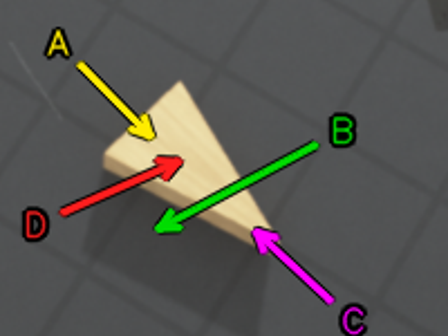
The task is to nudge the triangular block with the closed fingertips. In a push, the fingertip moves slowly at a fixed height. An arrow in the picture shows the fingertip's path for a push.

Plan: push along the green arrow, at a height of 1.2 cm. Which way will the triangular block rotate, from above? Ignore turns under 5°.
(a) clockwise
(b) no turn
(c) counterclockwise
a
